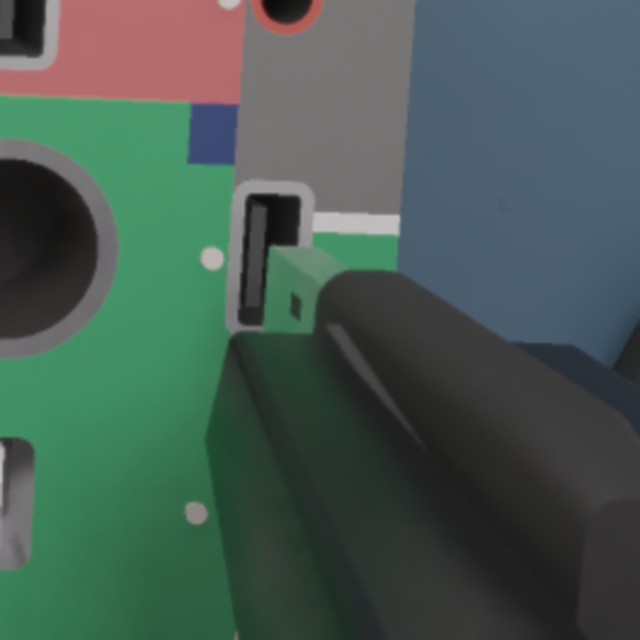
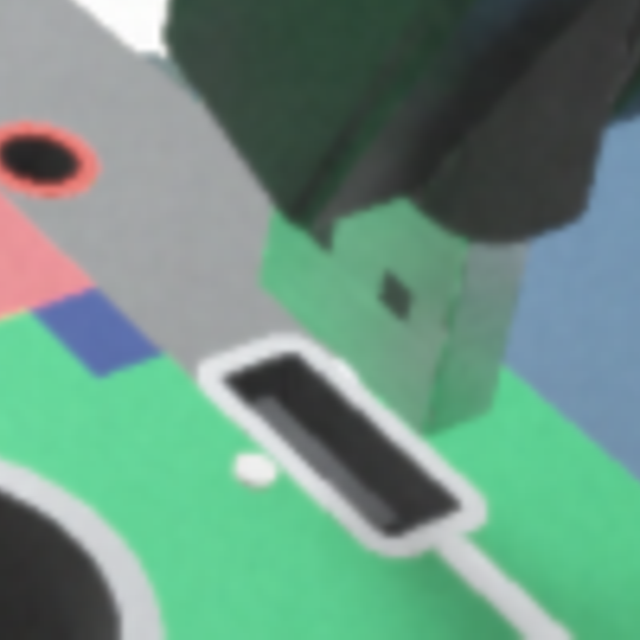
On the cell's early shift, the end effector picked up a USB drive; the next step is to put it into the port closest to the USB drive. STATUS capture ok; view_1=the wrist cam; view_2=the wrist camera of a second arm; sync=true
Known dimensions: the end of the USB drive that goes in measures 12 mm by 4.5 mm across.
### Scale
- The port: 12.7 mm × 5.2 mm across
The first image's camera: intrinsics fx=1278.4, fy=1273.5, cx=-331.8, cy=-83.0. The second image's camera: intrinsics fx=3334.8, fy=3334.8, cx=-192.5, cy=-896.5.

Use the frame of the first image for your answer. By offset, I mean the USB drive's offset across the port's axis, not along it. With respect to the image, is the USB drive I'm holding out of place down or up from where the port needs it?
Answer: down

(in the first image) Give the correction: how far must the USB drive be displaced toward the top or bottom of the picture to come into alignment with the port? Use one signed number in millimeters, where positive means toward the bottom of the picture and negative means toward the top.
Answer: -2.2 mm

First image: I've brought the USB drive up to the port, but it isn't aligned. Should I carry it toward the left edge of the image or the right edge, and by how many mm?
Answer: The right edge, 1.6 mm

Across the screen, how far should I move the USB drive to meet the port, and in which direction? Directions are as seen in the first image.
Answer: 1.6 mm to the right
